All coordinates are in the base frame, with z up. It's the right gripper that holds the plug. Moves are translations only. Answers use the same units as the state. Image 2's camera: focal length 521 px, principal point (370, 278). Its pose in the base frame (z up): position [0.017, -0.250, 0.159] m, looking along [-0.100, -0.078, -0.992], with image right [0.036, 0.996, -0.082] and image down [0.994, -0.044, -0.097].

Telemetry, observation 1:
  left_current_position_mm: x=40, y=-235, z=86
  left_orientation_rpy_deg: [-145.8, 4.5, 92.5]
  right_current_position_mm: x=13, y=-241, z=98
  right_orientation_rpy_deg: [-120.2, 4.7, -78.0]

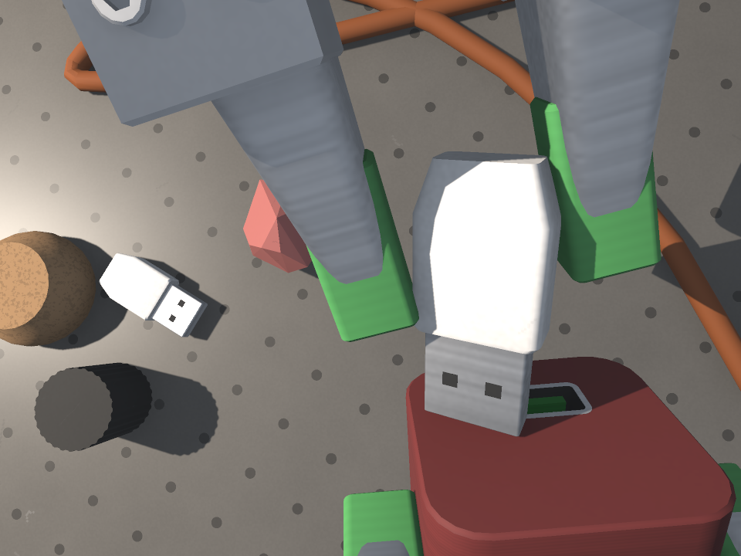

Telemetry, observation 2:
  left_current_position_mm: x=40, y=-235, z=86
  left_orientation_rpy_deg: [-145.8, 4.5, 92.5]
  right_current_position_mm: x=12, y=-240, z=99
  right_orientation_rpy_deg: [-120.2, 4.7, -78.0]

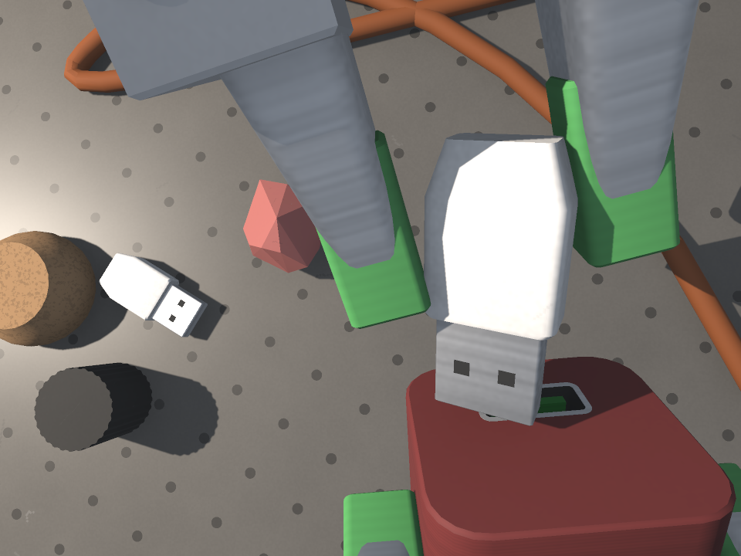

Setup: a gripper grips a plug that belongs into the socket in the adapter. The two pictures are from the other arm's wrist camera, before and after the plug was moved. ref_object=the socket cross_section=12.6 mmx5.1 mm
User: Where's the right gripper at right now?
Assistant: x=12, y=-240, z=99
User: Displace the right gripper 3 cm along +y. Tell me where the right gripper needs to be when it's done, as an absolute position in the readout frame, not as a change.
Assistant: x=12, y=-210, z=99
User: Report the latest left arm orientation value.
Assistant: [-145.8, 4.5, 92.5]
